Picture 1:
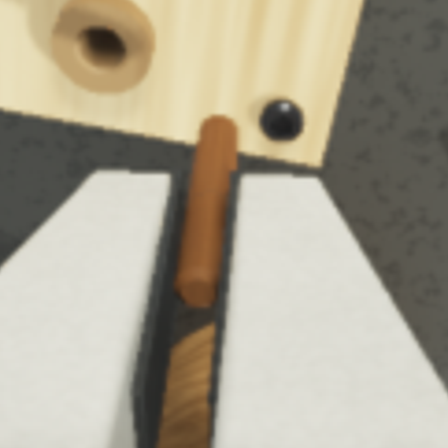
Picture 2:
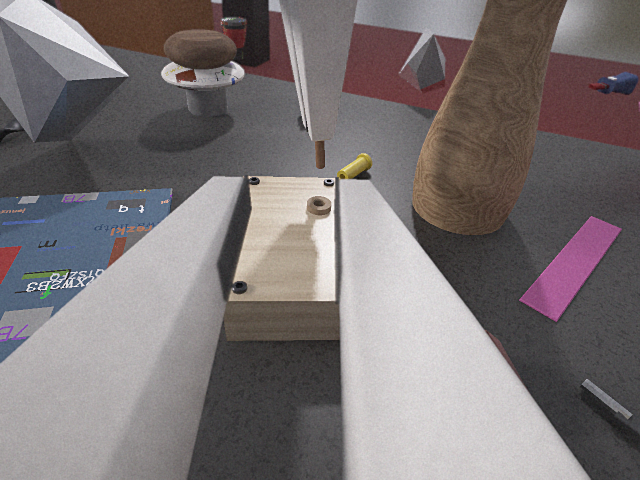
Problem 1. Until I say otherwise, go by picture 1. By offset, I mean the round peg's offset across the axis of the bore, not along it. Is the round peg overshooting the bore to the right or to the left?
right

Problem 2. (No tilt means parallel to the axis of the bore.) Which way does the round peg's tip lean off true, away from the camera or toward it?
Away

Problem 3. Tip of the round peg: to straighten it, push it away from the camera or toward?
Toward
